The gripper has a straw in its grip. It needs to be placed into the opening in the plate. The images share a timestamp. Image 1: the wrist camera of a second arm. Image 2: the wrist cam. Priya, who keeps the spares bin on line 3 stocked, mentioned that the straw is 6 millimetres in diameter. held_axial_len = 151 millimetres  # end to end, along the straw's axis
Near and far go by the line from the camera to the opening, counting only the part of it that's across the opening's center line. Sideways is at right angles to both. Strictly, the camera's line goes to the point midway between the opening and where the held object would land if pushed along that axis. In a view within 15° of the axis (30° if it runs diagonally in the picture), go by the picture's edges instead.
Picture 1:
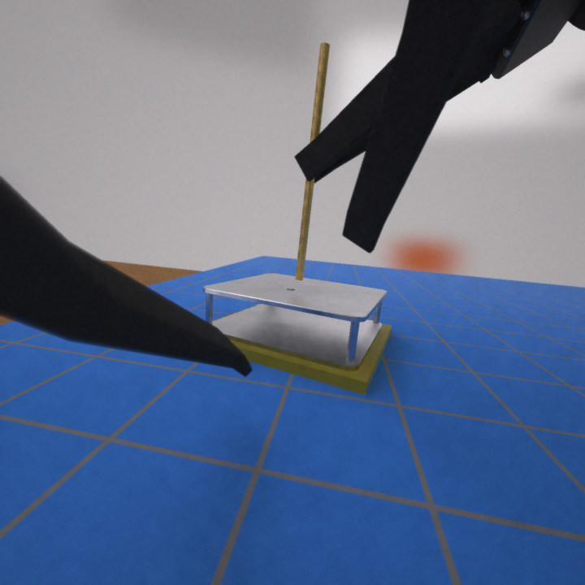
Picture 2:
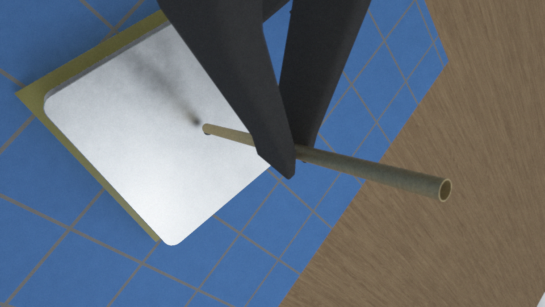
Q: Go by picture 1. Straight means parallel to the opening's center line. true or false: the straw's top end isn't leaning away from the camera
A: true

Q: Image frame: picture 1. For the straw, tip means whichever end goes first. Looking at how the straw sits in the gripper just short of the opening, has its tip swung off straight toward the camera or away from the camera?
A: Its tip has swung 4° away from the camera.

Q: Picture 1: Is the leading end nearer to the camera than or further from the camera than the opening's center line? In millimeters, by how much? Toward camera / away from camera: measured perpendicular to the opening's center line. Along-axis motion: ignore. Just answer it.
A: 0.2 mm nearer

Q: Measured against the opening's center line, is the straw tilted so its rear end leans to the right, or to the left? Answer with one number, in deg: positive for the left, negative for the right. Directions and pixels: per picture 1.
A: -1

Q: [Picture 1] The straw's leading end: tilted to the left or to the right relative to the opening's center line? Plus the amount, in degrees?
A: 1 degree left
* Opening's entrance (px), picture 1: (290, 289)
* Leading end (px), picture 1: (299, 279)
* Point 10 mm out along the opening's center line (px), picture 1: (292, 276)
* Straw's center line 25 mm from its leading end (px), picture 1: (302, 246)
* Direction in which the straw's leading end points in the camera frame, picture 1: [-0.10, 0.96, 0.28]
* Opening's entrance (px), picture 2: (208, 130)
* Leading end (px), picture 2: (206, 128)
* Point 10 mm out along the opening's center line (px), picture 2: (214, 133)
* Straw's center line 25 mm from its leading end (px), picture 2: (224, 132)
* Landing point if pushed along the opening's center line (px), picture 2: (201, 125)
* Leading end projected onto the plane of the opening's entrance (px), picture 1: (298, 290)

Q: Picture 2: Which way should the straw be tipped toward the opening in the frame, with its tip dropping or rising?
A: rising
